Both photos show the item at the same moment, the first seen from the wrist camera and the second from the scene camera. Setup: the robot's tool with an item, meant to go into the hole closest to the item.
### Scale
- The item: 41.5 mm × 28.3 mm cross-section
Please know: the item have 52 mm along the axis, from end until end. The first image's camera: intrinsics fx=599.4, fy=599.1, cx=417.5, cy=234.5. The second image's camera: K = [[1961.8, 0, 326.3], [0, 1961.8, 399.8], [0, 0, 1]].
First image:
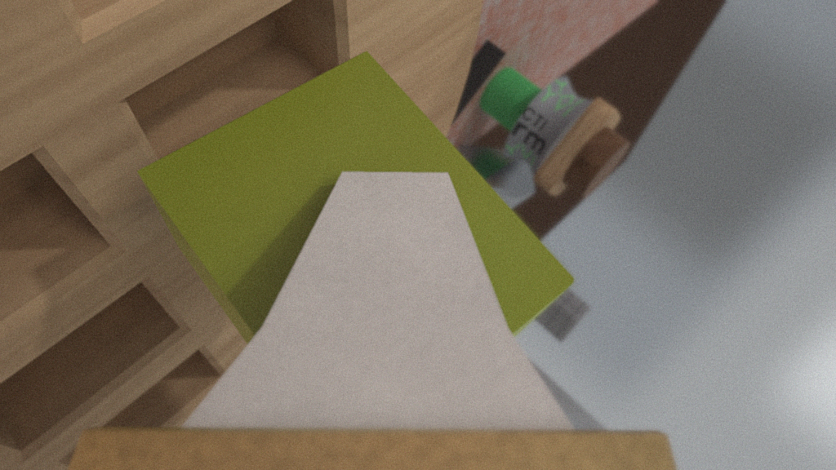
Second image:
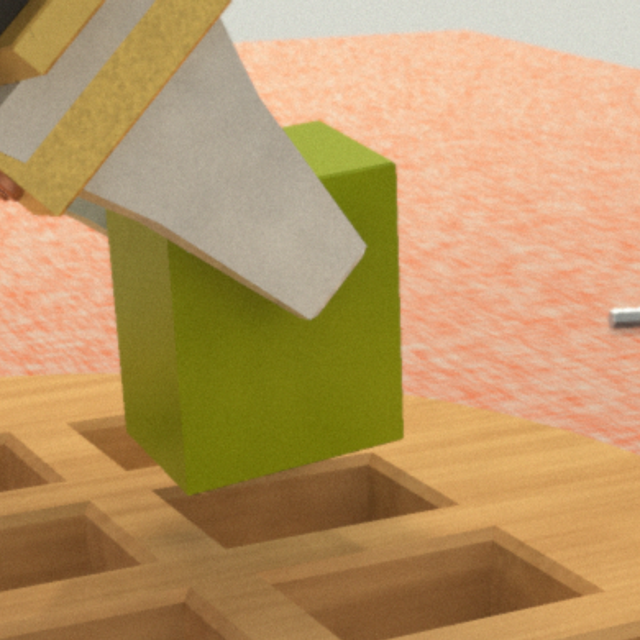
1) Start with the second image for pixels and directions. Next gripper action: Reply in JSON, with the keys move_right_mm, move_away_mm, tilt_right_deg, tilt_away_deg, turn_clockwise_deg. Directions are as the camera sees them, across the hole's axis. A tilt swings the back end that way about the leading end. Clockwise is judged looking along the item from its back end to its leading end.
{"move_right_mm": 7.1, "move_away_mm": 2.0, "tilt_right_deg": 2, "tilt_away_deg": 8, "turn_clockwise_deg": -1}
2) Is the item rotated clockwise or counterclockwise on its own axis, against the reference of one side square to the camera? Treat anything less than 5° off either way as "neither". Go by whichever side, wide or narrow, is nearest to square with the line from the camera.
Counterclockwise
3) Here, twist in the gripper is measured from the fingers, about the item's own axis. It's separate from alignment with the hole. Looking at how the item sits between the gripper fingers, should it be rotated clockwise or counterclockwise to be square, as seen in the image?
Clockwise
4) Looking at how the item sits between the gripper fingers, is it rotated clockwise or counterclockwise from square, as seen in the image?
Counterclockwise
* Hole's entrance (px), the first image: x=258, y=98
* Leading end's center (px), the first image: x=267, y=153
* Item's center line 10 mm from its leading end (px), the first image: x=300, y=194
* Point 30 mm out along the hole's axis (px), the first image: x=365, y=195
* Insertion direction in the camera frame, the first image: [-0.71, -0.64, 0.30]
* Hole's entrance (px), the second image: x=303, y=497
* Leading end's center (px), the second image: x=263, y=436
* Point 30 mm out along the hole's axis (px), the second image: x=302, y=337
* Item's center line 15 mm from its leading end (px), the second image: x=259, y=360
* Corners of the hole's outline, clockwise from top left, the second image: x=163, y=491, x=368, y=456, x=446, y=503, x=230, y=544
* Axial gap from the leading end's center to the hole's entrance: 12.3 mm
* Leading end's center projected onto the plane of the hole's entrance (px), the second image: x=264, y=501
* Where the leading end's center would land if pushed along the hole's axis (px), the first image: x=225, y=113
